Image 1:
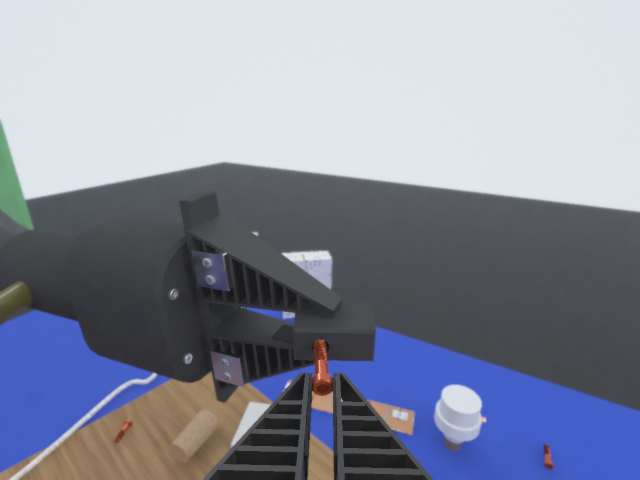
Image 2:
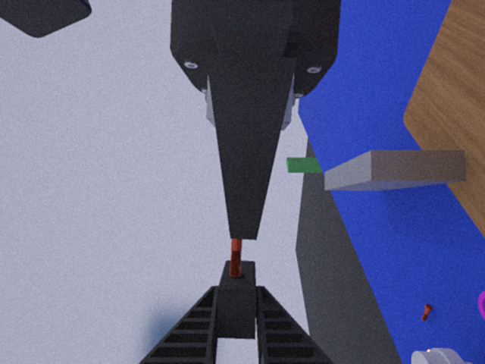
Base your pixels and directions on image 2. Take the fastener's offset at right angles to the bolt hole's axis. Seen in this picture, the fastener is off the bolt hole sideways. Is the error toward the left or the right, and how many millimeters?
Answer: Toward the left, 2 mm
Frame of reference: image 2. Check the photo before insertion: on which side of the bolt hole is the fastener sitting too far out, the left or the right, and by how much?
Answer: The left, 2 mm
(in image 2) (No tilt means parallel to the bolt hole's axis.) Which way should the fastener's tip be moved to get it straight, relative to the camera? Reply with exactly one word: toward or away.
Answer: away
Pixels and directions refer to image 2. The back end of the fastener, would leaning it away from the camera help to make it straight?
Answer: No
